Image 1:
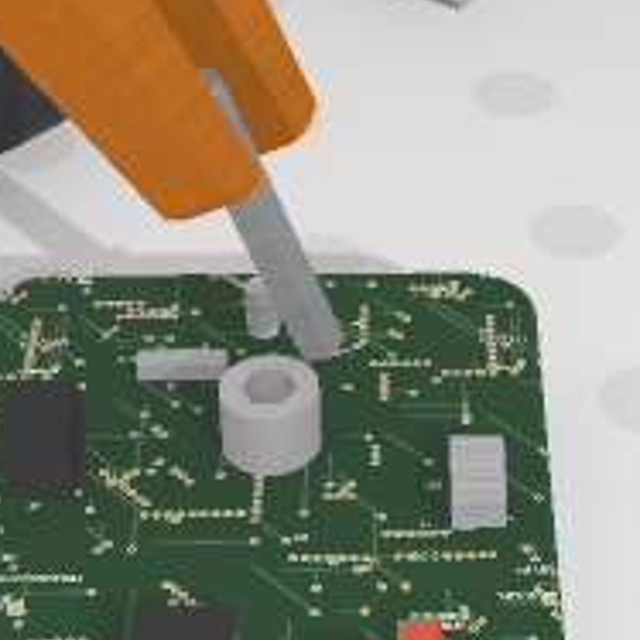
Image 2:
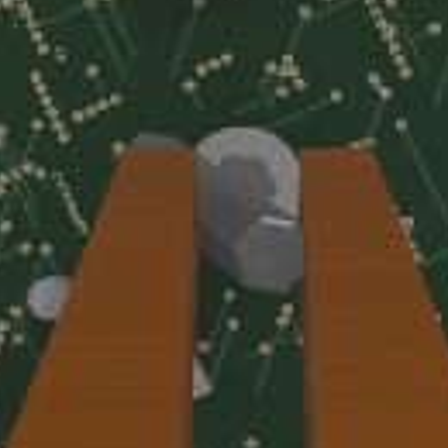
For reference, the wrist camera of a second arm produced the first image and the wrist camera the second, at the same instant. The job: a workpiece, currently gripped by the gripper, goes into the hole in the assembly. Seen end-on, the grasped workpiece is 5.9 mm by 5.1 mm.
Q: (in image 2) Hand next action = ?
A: Swing the workpiece's back end 16.1° left and 9.4° toward the top of the picture, pivoting on its tip. Roll it 6.2° counterclockwise, as seen from its back end. Shift the workpiece 8.0 mm right and 2.3 mm toward the bottom of the picture. Then push it straight in.
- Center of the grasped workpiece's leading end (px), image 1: [320, 343]
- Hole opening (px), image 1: [268, 386]
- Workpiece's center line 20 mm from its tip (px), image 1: [263, 226]
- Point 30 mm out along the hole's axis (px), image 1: [256, 161]
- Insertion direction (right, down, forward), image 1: [-0.04, 0.82, 0.57]
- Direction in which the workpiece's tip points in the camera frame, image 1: [0.22, 0.67, 0.71]
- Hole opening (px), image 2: [242, 187]
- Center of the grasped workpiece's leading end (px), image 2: [151, 161]
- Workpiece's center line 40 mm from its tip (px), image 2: [271, 253]
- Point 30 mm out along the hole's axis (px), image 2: [230, 191]
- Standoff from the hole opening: 0.9 mm
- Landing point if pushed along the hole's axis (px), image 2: [151, 161]
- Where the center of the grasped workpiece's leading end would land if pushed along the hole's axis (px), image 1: [321, 350]
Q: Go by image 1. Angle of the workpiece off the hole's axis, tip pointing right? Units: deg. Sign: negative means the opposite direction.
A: +16.2
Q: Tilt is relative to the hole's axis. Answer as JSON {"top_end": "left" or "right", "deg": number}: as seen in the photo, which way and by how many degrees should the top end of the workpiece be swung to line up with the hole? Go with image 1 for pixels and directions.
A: {"top_end": "right", "deg": 16.2}
